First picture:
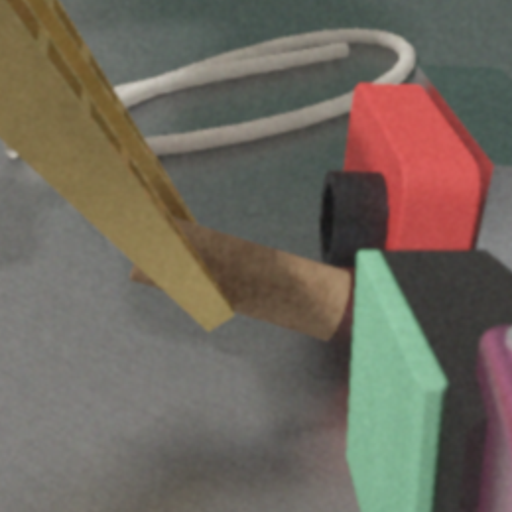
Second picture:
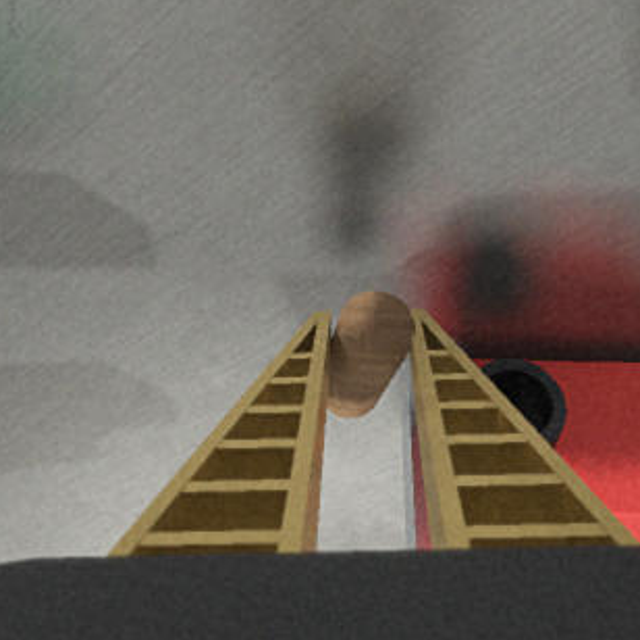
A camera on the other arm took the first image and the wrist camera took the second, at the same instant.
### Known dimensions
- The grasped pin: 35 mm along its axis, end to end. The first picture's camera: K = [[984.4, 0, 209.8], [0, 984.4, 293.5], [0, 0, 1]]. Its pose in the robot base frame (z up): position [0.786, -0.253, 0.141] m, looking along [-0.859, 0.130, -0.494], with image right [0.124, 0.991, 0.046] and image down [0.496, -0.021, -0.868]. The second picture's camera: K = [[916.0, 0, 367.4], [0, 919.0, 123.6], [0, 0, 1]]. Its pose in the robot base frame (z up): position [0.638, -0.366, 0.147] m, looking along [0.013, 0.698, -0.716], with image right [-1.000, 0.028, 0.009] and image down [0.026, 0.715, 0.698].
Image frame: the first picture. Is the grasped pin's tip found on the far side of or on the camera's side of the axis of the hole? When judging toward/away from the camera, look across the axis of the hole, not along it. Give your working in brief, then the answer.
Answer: The first picture: leading end at [336, 306], hole at [327, 219]
The second picture: leading end at [349, 385], hole at [516, 402]
Let g be the gap along the axis, d the offset away from the first picture's camera, and s the offset downward in the first picture
s ≈ 16.0 mm
In the first picture it looks -2.0 mm out along the axis: 0.98 g + 0.17 d - 0.01 s = -2.0
In the second picture it looks -30.1 mm across the axis (right is positive): 0.63 d - 0.78 s = -30.1
Solving: g = 3.0 mm, d = -28.0 mm
So: camera's side

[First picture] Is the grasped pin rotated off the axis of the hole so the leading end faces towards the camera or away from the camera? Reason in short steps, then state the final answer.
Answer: If it were straight, the grasped pin would be seen about 79° from end-on
It's seen about 76° from end-on
Its tail end leans 79 - 76 = 3° towards the camera, so its leading end points away from the camera
So: away

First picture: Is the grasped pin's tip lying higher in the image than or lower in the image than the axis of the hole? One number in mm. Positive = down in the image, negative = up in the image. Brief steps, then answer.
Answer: Leading end at [336, 306], hole at [327, 219]
Gap along the axis ≈ 3.1 mm
Pushed straight in, it lands at [353, 306]
Its miss has a component of 86.3 px down in the image
Scale that way ≈ 5.41 px/mm
Offset = 86.3 / 5.41 = 16.0 mm
So: 16.0

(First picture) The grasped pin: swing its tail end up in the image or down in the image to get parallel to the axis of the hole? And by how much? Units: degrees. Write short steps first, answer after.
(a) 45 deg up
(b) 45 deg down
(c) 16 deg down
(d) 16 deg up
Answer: Leading end at [336, 306]
20 mm back along its center line: [225, 271]
If it were straight, that would be at [219, 303]
The difference has a component of 32.6 px up in the image
At about 5.91 px/mm, that's 32.6 / 5.91 = 5.5 mm
Its tail end leans asin(5.5 / 20) = 16° that way, so its leading end points down in the image
So: c
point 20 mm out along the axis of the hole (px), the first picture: [227, 216]
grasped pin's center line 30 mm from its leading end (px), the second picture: [372, 337]
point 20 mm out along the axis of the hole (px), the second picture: [535, 345]
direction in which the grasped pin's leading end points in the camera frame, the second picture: [-0.14, 0.50, 0.86]
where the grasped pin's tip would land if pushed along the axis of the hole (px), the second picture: [348, 393]
